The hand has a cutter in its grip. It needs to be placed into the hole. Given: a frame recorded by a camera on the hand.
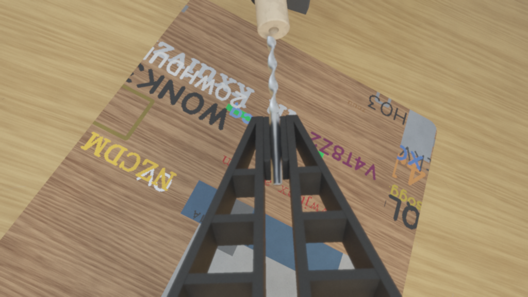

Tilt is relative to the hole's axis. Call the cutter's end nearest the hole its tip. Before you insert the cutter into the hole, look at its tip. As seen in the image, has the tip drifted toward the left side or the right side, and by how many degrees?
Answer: The right side, 3.4 degrees
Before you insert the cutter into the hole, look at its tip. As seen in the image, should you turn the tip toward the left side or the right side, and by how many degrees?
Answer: The left side, 3.4 degrees
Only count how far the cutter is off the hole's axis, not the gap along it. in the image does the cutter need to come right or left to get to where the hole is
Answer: right
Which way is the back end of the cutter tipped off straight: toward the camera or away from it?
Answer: The back end is tipped away from the camera.
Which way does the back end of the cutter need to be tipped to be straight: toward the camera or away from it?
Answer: The back end needs to be tipped toward the camera.
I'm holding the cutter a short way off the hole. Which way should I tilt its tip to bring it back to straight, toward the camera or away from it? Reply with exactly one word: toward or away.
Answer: away
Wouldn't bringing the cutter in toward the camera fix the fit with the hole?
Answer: No
